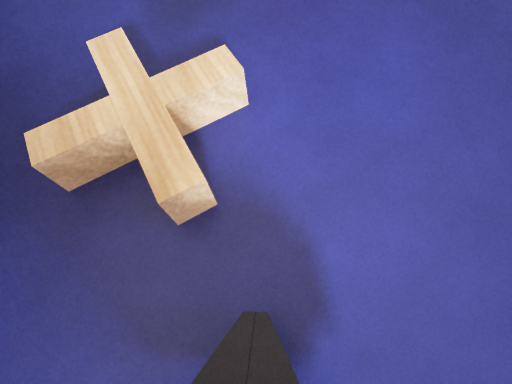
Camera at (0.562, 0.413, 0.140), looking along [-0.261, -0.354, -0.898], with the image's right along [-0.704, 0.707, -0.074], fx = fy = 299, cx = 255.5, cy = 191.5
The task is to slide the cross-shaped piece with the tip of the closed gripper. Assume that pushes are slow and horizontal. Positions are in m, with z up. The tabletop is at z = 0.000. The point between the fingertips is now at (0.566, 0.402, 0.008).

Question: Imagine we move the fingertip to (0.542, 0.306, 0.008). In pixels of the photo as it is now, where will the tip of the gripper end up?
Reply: (162, 152)

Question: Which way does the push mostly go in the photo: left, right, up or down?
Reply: up

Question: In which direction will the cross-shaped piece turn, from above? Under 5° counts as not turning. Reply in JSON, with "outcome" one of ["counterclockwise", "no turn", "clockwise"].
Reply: {"outcome": "no turn"}

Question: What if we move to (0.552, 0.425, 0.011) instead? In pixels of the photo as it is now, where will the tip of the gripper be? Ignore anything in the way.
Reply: (322, 338)
